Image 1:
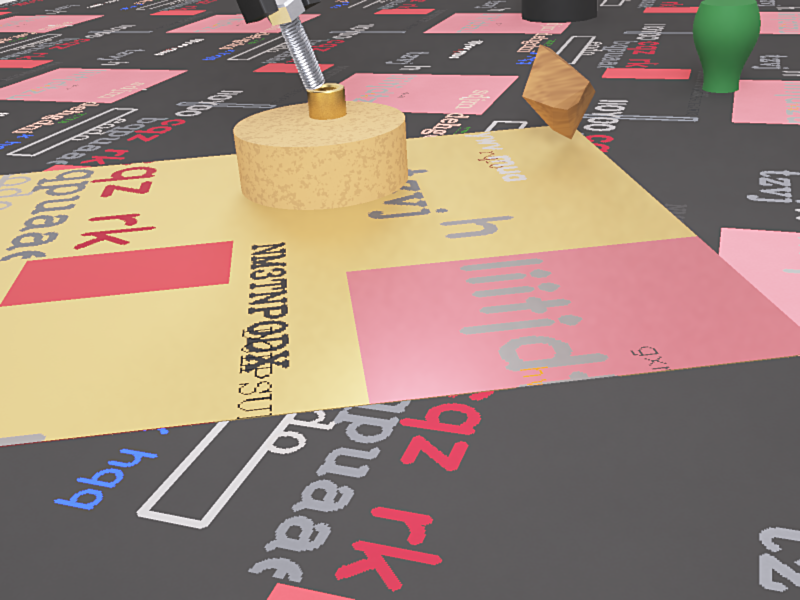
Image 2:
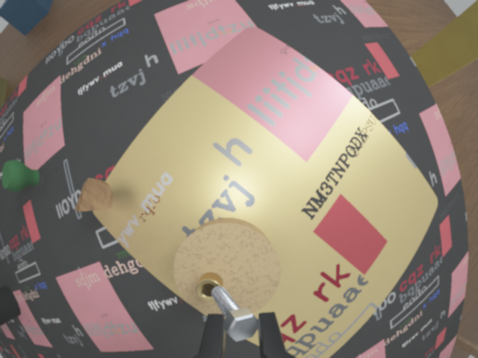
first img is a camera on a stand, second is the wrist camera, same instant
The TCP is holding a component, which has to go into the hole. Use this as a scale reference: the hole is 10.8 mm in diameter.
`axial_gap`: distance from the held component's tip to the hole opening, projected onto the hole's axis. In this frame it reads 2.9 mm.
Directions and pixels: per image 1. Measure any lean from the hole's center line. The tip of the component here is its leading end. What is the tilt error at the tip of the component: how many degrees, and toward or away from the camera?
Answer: 15° away from the camera

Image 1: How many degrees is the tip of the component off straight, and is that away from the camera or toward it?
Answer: 15°, away from the camera

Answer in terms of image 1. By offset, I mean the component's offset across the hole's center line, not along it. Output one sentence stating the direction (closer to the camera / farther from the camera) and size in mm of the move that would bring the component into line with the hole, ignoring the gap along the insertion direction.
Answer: Move it 5.0 mm farther from the camera.

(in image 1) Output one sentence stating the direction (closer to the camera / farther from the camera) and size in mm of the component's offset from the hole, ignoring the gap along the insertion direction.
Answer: The component is 5.0 mm closer to the camera.

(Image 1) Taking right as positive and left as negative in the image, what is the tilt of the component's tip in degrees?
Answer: 16°

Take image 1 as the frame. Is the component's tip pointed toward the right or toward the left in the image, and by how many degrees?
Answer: Toward the right, 16°

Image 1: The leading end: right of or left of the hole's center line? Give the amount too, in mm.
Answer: left, 4.6 mm

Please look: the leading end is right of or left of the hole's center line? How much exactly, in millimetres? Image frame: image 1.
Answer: left, 4.6 mm
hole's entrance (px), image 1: (325, 87)
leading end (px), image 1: (315, 84)
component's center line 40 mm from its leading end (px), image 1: (282, 5)
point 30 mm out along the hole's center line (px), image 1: (319, 21)
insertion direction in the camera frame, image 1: [0.06, 0.90, 0.43]
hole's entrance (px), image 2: (208, 290)
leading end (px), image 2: (218, 292)
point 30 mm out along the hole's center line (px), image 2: (201, 315)
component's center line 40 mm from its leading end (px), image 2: (242, 325)
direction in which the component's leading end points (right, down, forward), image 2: [-0.37, 0.07, 0.92]
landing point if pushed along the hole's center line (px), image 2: (218, 290)
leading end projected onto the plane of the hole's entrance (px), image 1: (315, 90)

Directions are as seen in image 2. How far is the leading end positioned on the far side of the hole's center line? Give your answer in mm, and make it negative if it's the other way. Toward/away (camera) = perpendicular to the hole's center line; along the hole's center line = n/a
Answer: -2.3
